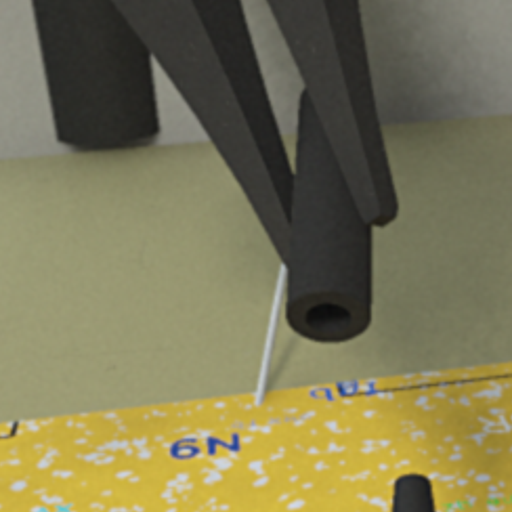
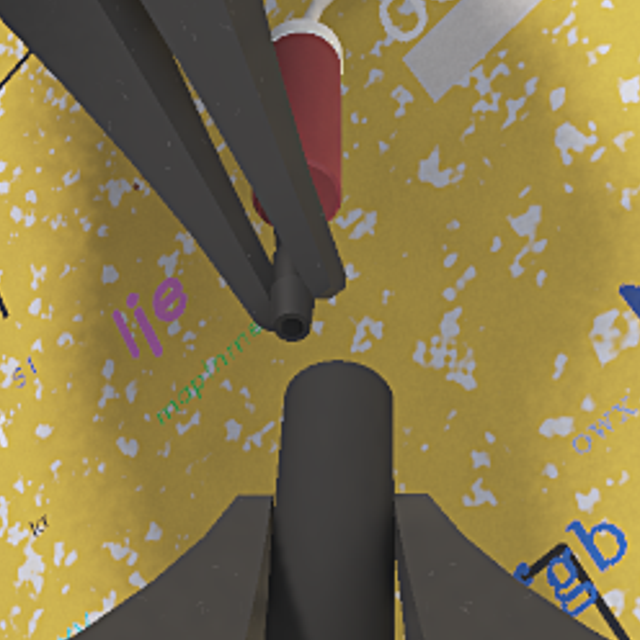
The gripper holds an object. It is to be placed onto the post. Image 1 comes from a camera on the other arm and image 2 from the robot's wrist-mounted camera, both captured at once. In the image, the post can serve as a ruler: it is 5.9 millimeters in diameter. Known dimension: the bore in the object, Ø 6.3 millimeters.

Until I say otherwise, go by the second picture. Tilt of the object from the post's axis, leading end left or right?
right
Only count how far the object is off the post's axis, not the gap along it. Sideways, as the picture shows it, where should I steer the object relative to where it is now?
Further left
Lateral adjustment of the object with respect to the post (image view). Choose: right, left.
Left
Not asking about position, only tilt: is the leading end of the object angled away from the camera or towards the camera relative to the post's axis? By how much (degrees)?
away, 0.8 degrees
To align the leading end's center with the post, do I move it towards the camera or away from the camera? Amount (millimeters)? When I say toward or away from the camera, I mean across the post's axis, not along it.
away, 9.6 mm
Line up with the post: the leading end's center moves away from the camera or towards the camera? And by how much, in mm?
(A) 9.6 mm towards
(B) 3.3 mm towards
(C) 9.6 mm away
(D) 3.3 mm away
C
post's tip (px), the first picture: [412, 483]
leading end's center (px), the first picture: [328, 318]
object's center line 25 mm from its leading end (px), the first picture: [333, 184]
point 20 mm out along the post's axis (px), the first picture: [408, 356]
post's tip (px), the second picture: [291, 327]
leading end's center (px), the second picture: [338, 400]
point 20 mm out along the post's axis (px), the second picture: [287, 438]
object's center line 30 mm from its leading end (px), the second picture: [329, 621]
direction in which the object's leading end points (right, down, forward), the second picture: [0.06, -0.60, 0.80]
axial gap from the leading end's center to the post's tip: 24.2 mm
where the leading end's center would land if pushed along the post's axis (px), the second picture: [338, 265]
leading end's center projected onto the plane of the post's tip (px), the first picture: [324, 471]
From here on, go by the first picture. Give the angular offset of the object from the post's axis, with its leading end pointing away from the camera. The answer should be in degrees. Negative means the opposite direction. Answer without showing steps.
1.9
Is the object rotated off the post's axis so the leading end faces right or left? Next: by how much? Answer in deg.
left, 0.7 degrees
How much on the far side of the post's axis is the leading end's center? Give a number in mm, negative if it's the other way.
-2.8
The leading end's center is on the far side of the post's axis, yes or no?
no
